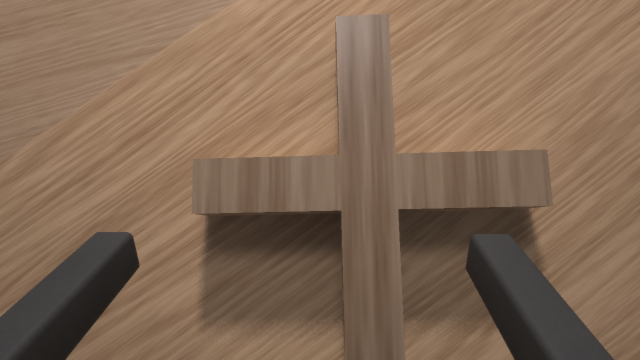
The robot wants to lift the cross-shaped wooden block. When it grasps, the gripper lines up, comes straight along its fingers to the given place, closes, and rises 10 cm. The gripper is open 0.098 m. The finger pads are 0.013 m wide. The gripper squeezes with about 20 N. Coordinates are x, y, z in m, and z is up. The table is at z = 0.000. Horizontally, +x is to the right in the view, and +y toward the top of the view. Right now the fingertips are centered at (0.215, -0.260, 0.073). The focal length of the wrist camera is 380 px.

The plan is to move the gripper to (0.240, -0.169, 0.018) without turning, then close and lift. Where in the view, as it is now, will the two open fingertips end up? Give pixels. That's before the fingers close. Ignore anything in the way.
(260, 49) and (468, 47)

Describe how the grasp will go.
It's held firmly, and lifts cleanly.
